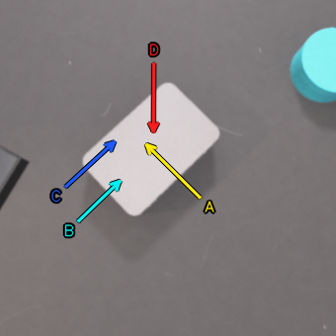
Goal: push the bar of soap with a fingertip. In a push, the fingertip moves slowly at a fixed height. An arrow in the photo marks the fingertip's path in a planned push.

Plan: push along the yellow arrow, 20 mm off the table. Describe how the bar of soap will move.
It slides along with almost no turn.
